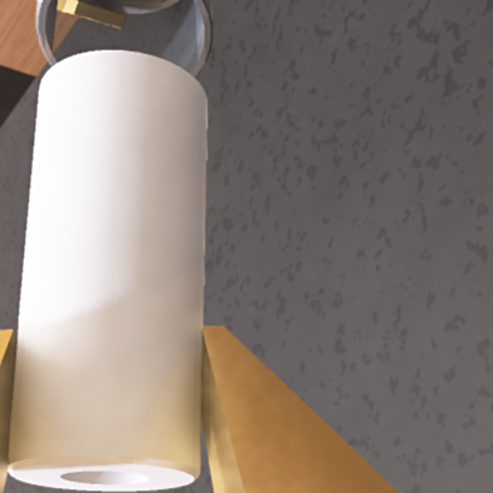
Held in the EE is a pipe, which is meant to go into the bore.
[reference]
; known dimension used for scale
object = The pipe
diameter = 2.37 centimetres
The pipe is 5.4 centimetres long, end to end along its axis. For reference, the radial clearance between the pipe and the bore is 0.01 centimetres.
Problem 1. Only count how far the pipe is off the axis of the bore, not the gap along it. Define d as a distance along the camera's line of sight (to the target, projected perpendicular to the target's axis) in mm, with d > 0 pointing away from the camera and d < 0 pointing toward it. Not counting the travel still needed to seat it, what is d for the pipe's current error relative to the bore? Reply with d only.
1.2

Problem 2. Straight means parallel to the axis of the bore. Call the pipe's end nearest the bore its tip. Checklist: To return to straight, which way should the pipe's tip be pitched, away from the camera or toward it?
The tip should be pitched 19° away from the camera.
